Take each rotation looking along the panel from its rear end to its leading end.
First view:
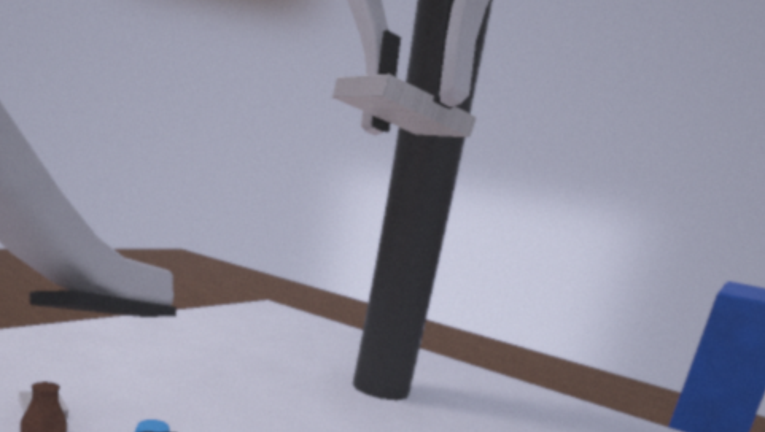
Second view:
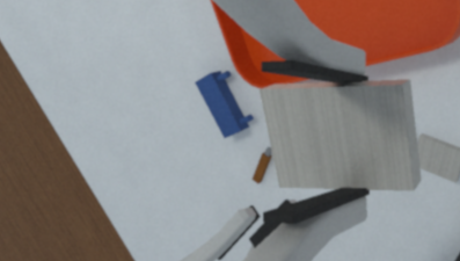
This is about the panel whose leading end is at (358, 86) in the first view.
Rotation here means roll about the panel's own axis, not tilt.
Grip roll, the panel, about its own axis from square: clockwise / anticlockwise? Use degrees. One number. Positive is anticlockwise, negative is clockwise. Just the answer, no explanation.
16
